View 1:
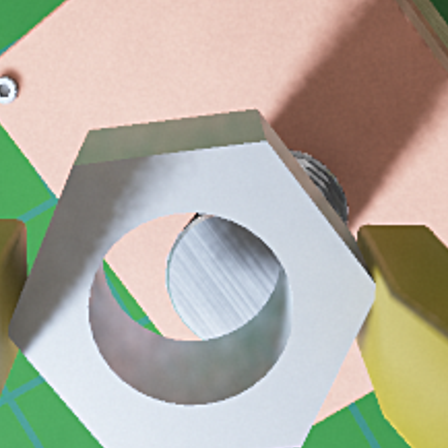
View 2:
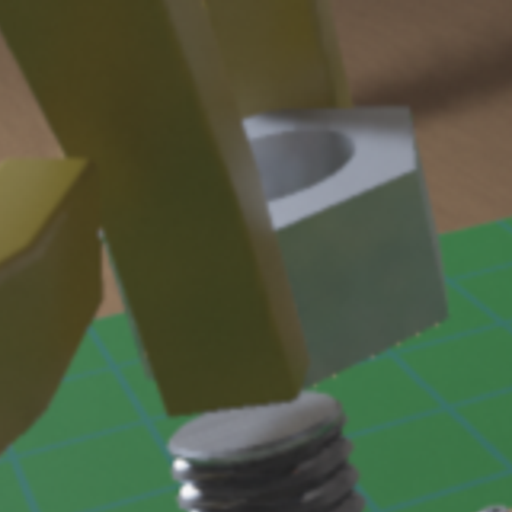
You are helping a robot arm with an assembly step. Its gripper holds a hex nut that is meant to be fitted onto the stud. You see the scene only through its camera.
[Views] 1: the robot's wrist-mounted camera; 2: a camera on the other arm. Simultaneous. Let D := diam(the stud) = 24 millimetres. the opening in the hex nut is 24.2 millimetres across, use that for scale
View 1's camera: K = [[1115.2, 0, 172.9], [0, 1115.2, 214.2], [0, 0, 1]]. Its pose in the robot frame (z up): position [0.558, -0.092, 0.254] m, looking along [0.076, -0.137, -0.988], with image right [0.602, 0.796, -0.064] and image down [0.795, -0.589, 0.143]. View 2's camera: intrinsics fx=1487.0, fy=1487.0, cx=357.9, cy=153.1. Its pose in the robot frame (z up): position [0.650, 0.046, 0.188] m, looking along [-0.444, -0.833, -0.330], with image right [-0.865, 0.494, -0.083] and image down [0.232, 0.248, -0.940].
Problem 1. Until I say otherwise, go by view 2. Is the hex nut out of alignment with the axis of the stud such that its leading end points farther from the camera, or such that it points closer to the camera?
farther

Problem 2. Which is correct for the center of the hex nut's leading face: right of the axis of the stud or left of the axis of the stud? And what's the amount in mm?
right, 9 mm

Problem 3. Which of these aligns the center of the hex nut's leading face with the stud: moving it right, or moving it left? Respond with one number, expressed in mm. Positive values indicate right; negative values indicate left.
-9

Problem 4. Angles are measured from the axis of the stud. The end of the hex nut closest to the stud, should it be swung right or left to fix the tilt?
It should be swung left.

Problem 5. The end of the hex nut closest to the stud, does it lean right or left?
It leans right.

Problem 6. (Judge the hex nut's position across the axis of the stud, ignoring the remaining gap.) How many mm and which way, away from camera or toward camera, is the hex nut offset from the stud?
2 mm away from the camera.

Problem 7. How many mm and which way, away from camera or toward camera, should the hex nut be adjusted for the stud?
2 mm toward the camera.
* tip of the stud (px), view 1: (240, 283)
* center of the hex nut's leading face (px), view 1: (191, 257)
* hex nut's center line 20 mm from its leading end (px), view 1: (190, 310)
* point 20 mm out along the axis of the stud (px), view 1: (209, 336)
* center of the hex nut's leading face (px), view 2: (300, 310)
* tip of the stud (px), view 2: (254, 420)
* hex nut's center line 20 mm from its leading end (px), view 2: (262, 170)
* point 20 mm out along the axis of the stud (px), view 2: (221, 271)
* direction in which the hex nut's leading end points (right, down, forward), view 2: [0.22, 0.91, 0.35]
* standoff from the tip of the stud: 12 mm
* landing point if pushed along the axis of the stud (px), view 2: (320, 401)
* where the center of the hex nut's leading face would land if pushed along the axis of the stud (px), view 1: (212, 230)
